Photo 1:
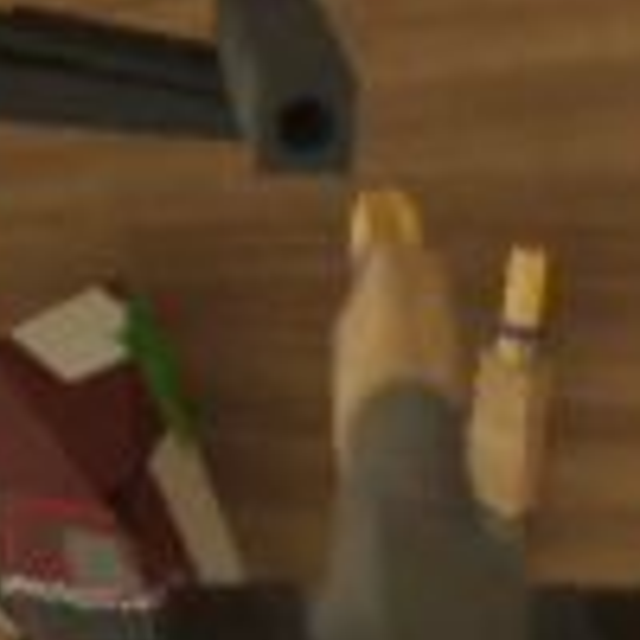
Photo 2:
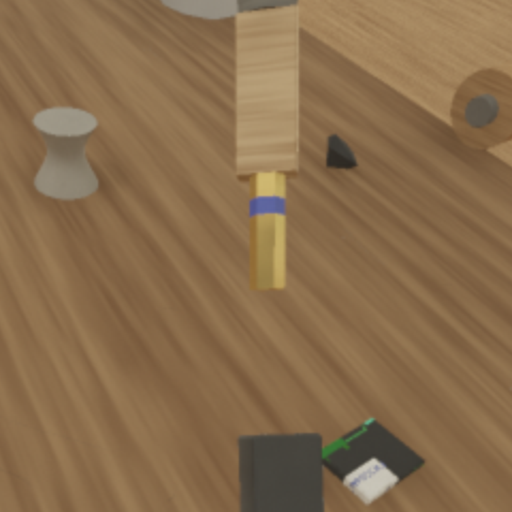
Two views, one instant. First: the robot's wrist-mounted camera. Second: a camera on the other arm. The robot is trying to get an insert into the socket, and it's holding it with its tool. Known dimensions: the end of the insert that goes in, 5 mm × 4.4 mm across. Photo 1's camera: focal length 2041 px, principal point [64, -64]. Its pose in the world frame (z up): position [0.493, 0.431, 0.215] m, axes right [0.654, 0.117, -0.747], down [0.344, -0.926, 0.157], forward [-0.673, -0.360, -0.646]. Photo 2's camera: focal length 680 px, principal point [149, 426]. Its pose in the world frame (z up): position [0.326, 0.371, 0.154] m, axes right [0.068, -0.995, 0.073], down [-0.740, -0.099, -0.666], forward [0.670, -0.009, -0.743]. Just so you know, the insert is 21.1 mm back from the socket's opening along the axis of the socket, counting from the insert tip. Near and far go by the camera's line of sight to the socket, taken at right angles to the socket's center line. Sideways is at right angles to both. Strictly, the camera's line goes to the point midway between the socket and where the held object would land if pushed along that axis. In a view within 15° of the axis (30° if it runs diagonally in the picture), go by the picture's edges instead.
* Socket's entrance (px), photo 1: [306, 126]
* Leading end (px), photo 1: [383, 215]
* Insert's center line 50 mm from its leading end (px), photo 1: [408, 543]
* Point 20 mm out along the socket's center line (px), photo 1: [339, 210]
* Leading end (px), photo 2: [266, 289]
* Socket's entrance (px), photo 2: [278, 434]
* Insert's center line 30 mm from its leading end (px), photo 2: [267, 71]
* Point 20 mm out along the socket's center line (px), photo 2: [273, 291]
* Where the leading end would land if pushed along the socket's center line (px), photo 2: [271, 434]
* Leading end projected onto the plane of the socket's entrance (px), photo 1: [344, 127]
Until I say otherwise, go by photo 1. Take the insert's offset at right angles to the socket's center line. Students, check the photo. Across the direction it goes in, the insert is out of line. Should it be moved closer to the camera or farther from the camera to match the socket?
Closer
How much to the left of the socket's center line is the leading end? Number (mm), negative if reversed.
-3.1
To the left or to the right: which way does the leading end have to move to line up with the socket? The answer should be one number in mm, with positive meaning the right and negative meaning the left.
-3.1
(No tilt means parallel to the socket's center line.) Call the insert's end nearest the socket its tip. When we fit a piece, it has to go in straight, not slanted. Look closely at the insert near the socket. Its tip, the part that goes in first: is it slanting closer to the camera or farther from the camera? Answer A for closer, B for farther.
B
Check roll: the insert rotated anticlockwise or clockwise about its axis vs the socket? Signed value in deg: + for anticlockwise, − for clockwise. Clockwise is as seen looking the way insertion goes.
-21
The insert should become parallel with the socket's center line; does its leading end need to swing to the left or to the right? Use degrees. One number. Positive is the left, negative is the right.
7
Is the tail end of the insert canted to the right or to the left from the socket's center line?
Left
